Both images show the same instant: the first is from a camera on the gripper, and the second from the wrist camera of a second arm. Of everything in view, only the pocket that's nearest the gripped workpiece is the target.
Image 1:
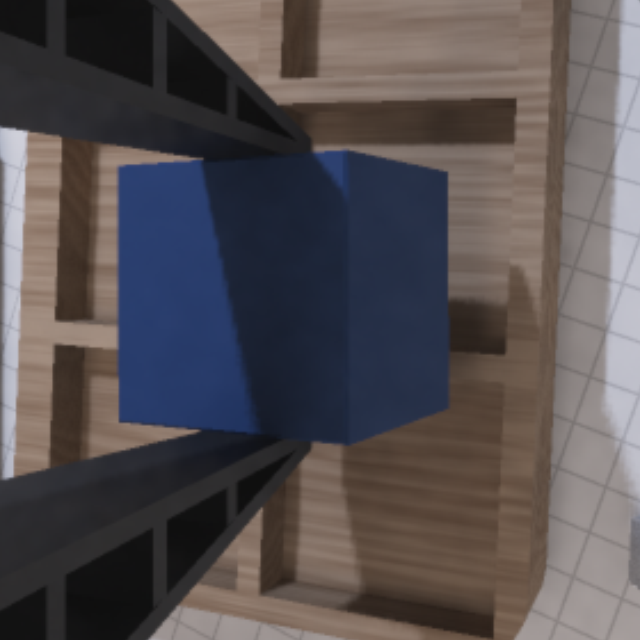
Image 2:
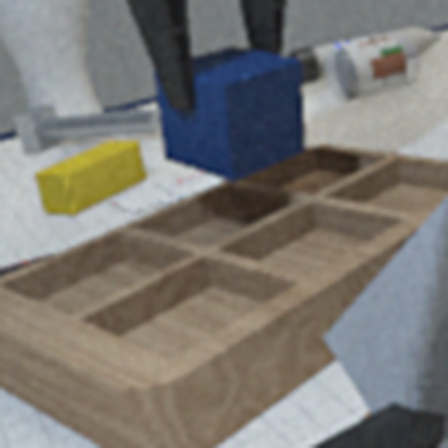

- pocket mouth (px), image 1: (386, 223)
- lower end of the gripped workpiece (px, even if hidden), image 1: (343, 288)
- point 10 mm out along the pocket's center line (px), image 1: (370, 220)
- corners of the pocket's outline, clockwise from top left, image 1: (279, 103), (516, 97), (505, 355), (269, 337)
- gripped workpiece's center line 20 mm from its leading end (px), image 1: (283, 292)
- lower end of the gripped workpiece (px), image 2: (236, 155)
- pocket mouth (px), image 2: (218, 212)
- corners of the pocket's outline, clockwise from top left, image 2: (131, 226), (227, 184), (303, 199), (207, 247)
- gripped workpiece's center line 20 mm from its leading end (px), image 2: (232, 105)
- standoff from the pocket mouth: 18.7 mm
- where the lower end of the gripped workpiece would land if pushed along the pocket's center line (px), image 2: (245, 201)
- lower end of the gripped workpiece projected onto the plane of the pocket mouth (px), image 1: (377, 287)
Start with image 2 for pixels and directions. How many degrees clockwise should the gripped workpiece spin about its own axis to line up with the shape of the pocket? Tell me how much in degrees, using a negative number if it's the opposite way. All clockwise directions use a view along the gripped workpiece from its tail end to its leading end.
2
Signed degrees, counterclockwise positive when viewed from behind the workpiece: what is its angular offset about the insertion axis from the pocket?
+2
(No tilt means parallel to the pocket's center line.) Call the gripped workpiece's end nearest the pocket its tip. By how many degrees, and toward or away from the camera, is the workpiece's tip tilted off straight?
5 degrees, away from the camera.
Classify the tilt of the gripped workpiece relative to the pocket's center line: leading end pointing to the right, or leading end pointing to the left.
left
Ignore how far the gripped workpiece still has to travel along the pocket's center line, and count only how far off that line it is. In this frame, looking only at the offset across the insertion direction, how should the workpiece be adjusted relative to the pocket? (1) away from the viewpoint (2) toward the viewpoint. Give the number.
2
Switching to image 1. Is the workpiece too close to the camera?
No.
